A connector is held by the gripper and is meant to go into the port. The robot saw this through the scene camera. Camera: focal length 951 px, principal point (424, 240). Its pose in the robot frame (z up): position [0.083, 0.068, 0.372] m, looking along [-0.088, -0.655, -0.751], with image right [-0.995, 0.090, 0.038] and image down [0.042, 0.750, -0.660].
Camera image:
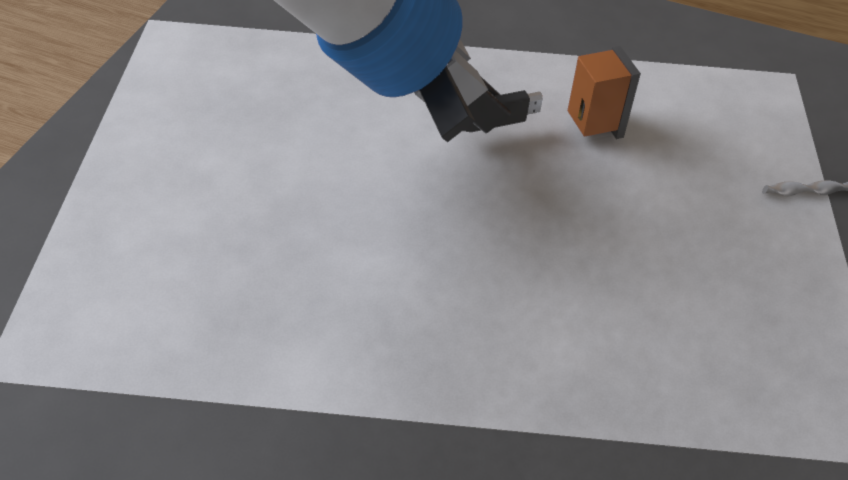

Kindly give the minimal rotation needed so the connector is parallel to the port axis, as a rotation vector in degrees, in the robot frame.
[0, 0, 0]

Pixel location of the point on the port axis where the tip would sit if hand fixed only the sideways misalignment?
(548, 116)

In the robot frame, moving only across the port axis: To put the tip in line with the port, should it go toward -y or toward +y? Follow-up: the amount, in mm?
11.7 mm +y

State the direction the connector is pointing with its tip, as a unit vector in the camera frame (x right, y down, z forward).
[0.95, -0.21, 0.24]

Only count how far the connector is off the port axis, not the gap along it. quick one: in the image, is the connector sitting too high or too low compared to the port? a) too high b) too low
a

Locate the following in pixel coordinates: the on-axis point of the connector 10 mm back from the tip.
(523, 106)

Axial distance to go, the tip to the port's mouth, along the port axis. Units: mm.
20.4 mm

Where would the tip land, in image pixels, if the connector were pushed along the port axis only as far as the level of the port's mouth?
(573, 96)

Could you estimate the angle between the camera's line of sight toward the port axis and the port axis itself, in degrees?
66

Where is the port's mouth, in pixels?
(581, 110)

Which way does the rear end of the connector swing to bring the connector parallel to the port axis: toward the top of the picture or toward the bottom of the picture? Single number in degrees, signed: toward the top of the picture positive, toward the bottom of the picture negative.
0

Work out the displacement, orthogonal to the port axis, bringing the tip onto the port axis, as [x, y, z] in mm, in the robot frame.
[-2.8, 11.7, -0.3]

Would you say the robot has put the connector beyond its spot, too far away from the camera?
Yes

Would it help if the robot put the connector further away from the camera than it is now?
No

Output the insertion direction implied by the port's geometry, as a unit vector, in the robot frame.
[-0.97, -0.23, 0.00]
